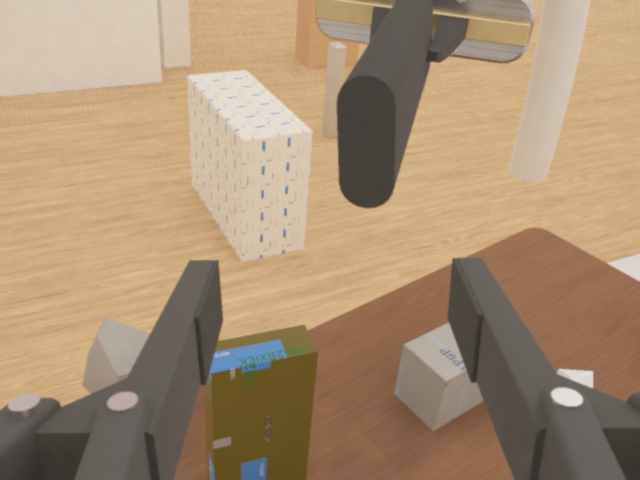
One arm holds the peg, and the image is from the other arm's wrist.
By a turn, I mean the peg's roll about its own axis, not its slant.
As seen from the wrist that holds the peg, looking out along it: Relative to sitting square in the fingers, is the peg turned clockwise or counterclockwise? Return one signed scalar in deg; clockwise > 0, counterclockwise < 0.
7
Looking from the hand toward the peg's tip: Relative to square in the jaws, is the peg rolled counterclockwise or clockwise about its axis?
Clockwise
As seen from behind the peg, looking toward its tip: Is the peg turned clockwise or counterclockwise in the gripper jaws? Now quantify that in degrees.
Clockwise, 7 degrees
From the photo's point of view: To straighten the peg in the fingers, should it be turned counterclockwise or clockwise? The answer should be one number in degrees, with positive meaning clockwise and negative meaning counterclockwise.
7
